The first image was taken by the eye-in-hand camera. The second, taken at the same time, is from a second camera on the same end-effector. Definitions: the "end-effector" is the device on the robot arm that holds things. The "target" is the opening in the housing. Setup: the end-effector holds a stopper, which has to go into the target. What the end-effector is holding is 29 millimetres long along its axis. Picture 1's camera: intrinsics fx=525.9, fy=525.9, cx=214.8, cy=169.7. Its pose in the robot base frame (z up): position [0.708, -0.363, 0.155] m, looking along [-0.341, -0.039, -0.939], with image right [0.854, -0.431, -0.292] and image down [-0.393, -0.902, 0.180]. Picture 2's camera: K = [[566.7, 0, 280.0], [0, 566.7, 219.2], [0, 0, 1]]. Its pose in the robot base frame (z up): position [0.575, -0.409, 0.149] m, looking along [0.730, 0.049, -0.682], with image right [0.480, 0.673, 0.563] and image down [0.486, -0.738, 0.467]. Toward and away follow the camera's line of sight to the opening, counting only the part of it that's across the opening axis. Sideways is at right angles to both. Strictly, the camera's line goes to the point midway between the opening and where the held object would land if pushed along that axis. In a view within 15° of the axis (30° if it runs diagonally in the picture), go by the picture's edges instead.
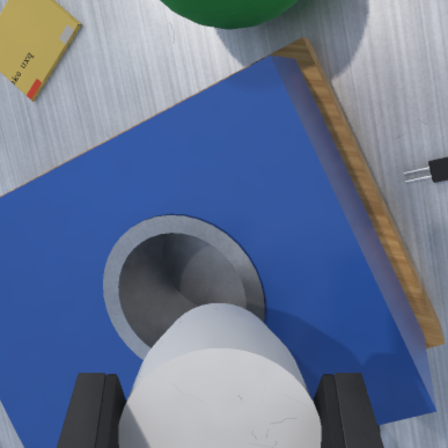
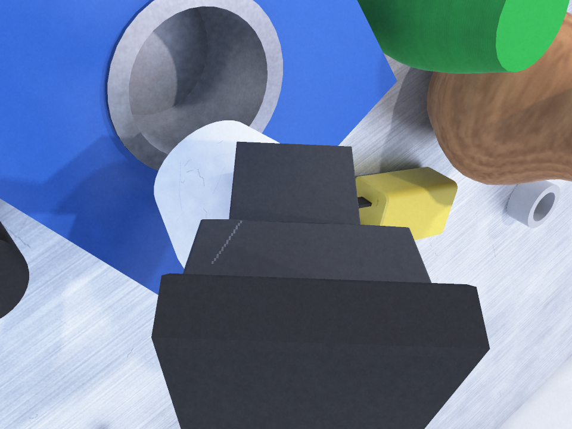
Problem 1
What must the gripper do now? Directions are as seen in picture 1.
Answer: Tilt the stopper's tail end 13° left and 11° to the far side, pivoting on its leading end. Move the stopper 15.3 mm left. Then push it straight in.
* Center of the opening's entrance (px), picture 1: (180, 298)
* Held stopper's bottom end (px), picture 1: (218, 357)
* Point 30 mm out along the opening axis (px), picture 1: (125, 361)
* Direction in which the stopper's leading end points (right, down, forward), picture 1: [0.00, -0.15, 0.99]
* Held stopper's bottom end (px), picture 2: (206, 170)
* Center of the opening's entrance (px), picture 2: (202, 87)
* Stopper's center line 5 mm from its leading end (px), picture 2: (219, 184)
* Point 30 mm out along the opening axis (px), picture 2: (279, 137)
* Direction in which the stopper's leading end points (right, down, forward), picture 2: [-0.61, -0.65, 0.45]
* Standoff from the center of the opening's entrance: 10.4 mm
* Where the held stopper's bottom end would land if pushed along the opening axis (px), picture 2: (185, 151)
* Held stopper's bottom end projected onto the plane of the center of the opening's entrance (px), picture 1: (230, 335)
